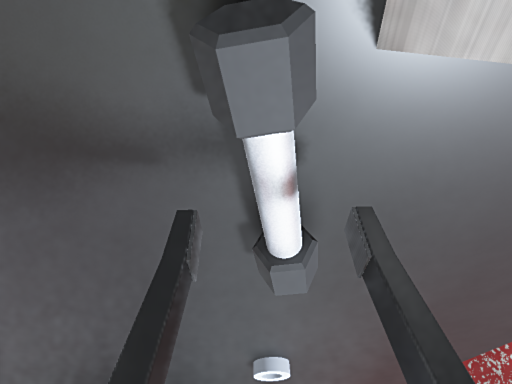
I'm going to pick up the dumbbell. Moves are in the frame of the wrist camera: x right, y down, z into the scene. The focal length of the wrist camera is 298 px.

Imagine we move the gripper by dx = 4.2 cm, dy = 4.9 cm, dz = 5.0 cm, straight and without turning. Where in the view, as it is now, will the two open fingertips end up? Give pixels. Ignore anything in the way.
(280, 291) and (389, 289)

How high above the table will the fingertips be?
4.9 cm

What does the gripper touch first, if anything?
Nothing

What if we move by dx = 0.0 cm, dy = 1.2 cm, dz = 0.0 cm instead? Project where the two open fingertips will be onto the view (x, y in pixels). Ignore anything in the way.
(200, 246) and (347, 243)

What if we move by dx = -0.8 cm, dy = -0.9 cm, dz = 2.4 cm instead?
(193, 200) and (318, 198)
